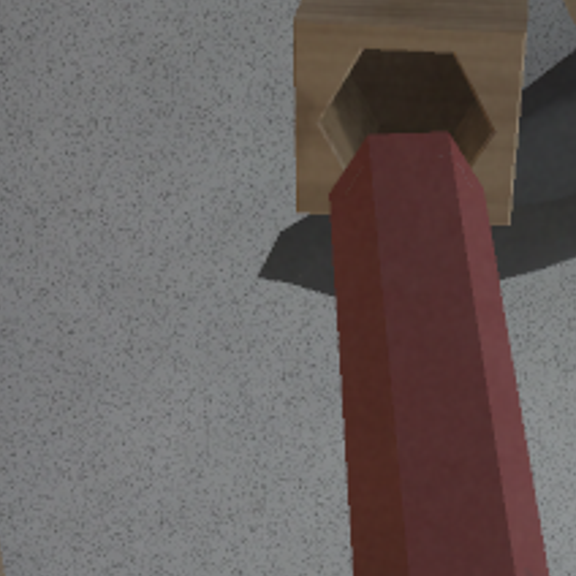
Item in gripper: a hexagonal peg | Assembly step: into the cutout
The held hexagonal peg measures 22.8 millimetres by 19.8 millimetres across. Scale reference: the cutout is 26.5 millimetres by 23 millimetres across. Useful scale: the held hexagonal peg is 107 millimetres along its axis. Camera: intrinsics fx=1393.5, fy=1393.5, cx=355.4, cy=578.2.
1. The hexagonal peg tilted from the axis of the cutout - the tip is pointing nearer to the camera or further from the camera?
nearer
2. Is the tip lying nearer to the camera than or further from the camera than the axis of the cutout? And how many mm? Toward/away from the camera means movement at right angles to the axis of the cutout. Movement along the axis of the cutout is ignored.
further, 4 mm
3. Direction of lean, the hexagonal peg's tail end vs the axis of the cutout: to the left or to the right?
right
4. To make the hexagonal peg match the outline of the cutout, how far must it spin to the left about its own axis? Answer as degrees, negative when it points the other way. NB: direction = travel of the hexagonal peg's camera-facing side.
0
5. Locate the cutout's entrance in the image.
(405, 127)
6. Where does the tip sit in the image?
(406, 189)
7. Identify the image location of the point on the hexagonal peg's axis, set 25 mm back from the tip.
(419, 303)
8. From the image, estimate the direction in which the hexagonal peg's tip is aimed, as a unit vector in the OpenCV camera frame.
[-0.05, -0.79, 0.60]
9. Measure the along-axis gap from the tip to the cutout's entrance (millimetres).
13 mm
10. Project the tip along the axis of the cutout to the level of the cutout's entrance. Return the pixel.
(413, 151)
